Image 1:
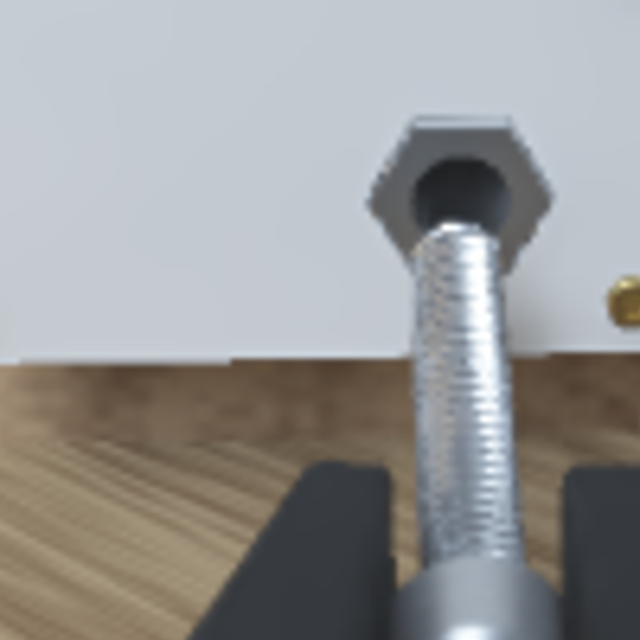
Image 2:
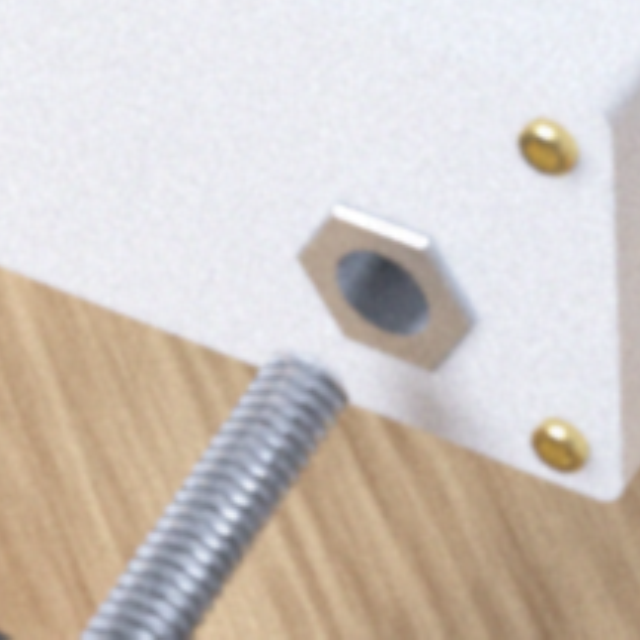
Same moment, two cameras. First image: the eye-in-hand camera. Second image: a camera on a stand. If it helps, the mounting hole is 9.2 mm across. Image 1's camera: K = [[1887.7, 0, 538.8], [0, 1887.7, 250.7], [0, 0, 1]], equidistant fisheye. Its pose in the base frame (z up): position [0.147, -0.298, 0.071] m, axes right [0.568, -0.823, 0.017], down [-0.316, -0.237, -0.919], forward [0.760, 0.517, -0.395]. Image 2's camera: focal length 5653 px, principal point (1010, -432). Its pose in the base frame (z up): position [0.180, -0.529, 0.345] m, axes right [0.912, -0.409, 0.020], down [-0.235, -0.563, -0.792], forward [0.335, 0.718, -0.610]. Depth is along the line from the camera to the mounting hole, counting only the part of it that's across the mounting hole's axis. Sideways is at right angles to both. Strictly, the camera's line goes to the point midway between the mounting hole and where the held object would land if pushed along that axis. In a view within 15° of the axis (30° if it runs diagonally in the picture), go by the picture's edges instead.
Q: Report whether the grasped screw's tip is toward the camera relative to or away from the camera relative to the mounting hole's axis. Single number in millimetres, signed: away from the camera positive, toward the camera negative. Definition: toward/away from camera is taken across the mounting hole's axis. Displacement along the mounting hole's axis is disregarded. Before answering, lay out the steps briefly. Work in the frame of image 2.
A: Image 2: tip at (312, 375), mounting hole at (382, 293)
Image 1: tip at (456, 258), mounting hole at (461, 202)
Let g be the gap along the axis, d the offset away from image 2's camera, and s the offset to the right in image 2
s ≈ -0.1 mm
In image 2 it looks 8.9 mm out along the axis: 0.81 g + 0.59 d = 8.9
In image 1 it looks -1.0 mm across the axis (right is positive): -0.59 d + 0.8 s = -1.0
Solving: g = 9.9 mm, d = 1.6 mm
Answer: +1.6

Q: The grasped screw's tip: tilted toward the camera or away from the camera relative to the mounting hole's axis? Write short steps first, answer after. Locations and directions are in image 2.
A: Tip at (312, 375)
20 mm back along its center line: (184, 567)
If it were straight, that would be at (180, 536)
The difference has a component of 26.5 px away from the camera
At about 6.93 px/mm, that's 26.5 / 6.93 = 3.8 mm
Its rear end leans asin(3.8 / 20) = 11° that way, so its tip points toward the camera
Answer: Toward
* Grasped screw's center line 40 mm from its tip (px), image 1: (473, 585)
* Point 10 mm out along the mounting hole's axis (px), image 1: (466, 245)
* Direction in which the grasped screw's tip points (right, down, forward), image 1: [-0.07, -0.58, 0.81]
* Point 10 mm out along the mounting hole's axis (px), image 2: (319, 369)
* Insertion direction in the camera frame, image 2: [0.44, -0.54, 0.72]
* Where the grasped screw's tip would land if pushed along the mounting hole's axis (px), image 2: (374, 301)
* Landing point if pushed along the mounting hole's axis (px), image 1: (451, 216)

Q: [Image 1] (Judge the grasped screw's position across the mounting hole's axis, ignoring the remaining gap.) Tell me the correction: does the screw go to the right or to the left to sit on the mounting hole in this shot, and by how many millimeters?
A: To the right, 1.0 millimeters
